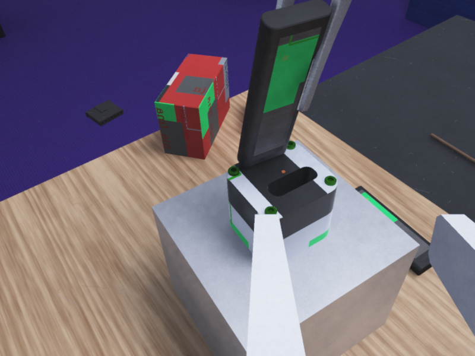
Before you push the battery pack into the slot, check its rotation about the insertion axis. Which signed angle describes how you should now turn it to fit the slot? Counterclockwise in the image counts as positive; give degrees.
+5°
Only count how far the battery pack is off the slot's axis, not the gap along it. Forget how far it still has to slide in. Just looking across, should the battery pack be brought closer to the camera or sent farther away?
closer
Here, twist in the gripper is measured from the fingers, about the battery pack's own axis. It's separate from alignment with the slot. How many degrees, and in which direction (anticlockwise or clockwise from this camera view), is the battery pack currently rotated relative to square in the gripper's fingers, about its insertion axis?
23°, clockwise
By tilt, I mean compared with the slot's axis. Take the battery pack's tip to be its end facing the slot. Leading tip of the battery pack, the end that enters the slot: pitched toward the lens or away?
Away
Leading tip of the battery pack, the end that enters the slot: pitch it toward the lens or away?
Toward the lens
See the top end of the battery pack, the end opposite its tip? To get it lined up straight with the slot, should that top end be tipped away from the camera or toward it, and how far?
Away from the camera, 13 degrees.
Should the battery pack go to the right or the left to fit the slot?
It should go to the right.
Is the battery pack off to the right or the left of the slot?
It's off to the left.
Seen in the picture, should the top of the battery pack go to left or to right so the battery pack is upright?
left
